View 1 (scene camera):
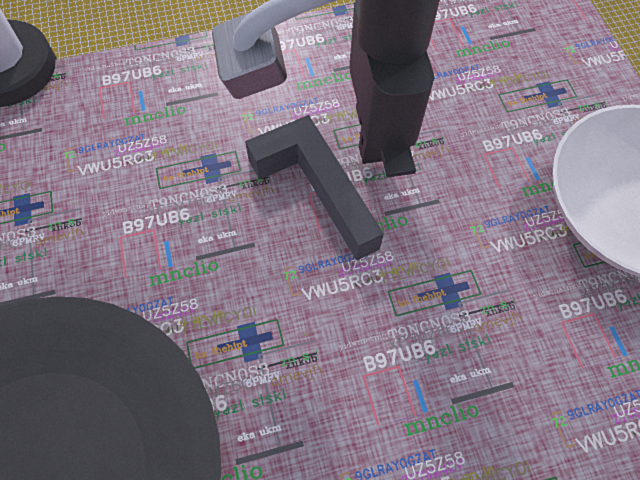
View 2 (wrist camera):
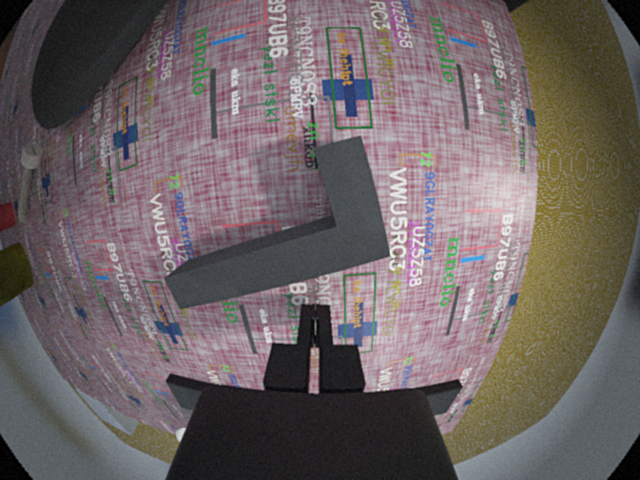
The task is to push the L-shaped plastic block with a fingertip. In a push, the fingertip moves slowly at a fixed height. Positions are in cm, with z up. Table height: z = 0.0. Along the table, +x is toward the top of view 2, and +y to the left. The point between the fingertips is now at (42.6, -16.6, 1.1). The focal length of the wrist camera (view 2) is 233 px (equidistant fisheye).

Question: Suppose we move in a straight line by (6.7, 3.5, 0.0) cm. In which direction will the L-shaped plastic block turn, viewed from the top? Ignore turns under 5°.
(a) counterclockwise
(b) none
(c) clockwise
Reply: c

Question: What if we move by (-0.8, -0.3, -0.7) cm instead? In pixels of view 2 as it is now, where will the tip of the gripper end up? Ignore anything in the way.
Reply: (320, 321)

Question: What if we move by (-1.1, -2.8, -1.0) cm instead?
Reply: (355, 322)
